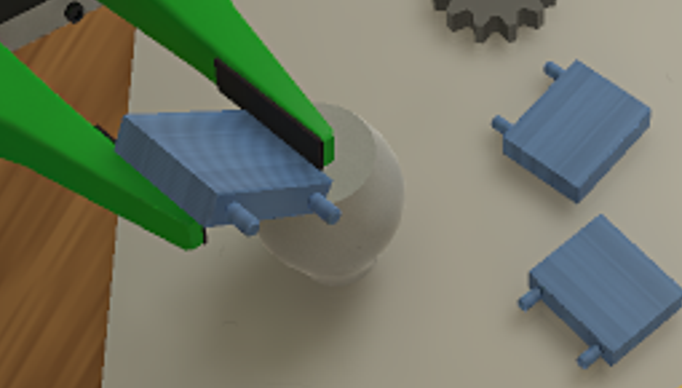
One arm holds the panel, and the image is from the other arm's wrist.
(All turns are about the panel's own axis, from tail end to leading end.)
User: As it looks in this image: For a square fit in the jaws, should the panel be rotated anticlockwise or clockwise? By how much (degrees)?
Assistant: 28 degrees anticlockwise
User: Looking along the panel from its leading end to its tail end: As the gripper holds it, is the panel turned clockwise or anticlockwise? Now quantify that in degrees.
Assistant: 28 degrees clockwise
